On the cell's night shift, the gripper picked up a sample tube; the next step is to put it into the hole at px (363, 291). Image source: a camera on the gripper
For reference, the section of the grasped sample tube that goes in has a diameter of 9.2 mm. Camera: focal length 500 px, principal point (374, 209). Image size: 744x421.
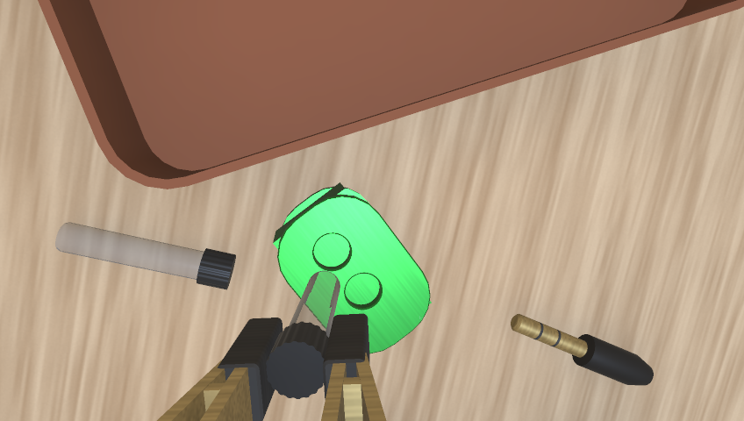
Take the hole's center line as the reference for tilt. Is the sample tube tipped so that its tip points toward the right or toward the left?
Its tip points toward the right.

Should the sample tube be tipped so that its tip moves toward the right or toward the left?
Its tip should move toward the left.

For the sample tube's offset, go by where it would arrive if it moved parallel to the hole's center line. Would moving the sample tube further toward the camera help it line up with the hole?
No

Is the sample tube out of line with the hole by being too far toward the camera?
Yes

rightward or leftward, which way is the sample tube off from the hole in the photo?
leftward

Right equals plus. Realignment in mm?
10.3 mm

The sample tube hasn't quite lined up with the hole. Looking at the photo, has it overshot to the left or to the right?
It has overshot to the left.
